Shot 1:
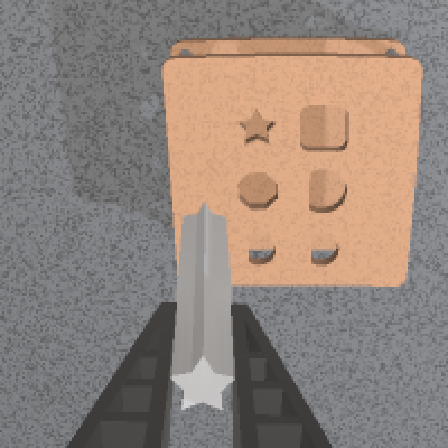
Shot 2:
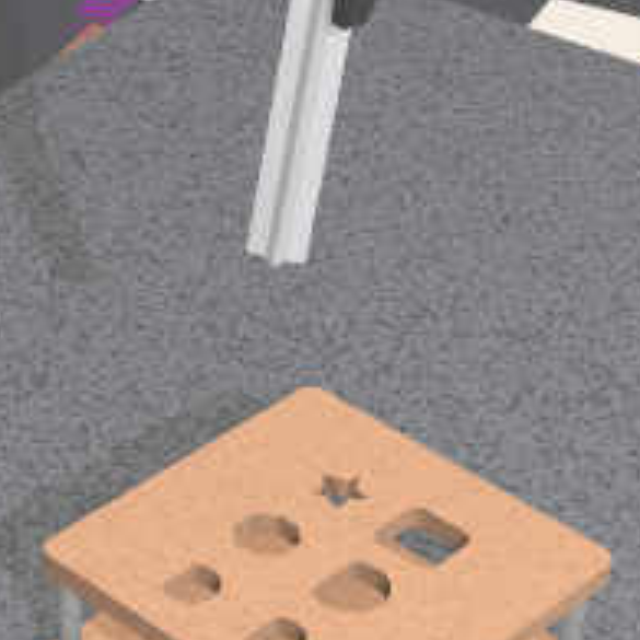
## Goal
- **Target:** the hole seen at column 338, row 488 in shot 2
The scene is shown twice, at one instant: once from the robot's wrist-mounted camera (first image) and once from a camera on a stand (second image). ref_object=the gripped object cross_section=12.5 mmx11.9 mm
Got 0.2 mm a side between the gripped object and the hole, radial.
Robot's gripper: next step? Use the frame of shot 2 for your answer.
Swing the gripped object's rear end 5.4° to the left, pivoting on its tip. Roll it 2.8° anticlockwise, as seen from its rear end. Move the gripped object 17.6 mm to the right and 2.1 mm nearer to the camera. Then push it straight in.
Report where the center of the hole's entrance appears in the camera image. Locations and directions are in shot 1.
(256, 128)
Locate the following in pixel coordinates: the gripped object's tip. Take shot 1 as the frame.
(204, 223)
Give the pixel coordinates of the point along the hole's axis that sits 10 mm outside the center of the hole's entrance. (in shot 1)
(256, 137)
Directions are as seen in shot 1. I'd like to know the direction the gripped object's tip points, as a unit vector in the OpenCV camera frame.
[0.09, -0.51, 0.85]
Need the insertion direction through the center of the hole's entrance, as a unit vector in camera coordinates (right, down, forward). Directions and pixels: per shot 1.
[0.14, -0.57, 0.81]
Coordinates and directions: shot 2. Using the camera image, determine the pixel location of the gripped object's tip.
(277, 252)
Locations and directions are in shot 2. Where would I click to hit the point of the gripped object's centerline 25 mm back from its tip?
(296, 146)
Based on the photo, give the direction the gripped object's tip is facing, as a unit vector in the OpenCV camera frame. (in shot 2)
[-0.12, 0.77, 0.63]
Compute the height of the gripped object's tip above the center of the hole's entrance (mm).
58.6
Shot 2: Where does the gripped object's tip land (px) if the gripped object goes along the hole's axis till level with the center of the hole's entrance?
(260, 476)
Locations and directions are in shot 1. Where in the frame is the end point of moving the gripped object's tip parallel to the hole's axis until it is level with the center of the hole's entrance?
(214, 154)
